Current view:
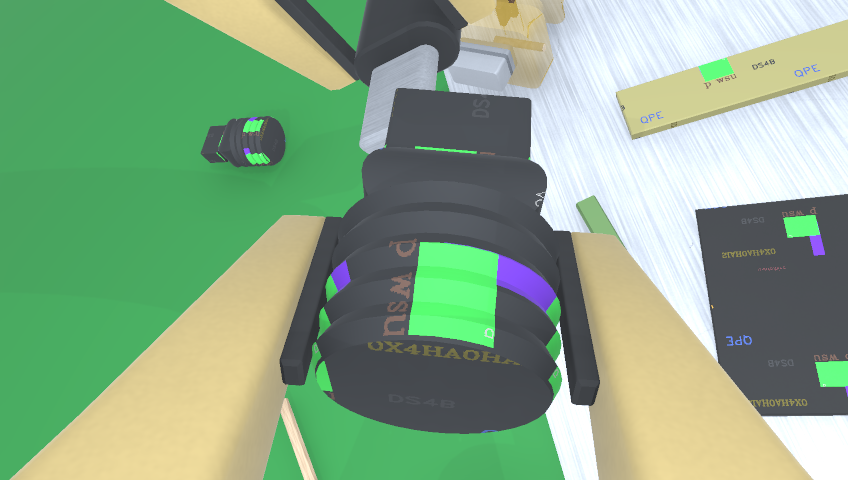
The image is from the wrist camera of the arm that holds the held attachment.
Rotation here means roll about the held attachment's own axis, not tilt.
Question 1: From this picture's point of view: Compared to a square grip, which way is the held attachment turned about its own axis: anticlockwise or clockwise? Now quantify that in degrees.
0°
